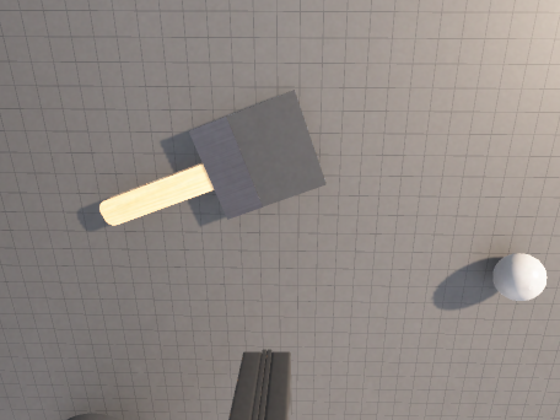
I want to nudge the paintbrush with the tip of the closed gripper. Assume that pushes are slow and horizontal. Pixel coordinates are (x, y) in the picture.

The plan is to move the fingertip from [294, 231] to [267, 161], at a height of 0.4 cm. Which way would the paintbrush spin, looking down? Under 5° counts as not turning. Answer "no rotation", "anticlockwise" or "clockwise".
anticlockwise
